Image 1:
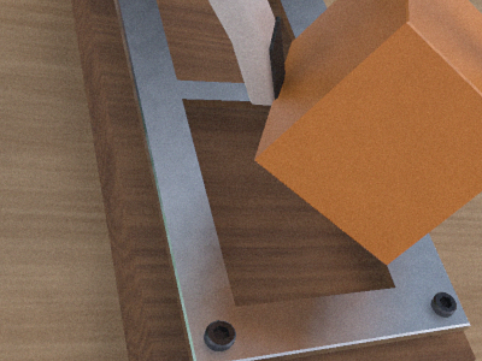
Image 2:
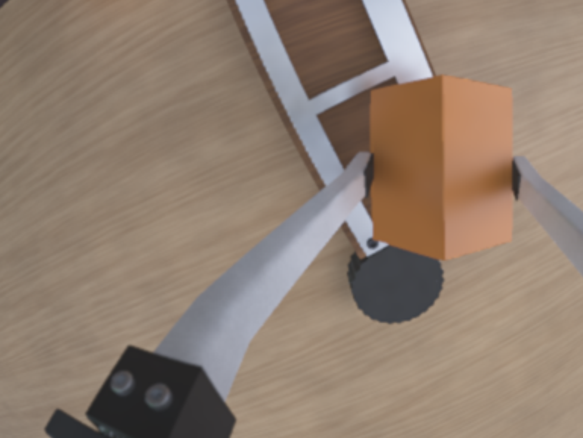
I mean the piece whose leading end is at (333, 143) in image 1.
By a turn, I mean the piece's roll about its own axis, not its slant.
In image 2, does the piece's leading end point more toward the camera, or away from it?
away

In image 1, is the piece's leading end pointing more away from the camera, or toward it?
away

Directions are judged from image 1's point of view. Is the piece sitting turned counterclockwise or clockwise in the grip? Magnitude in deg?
counterclockwise, 2°
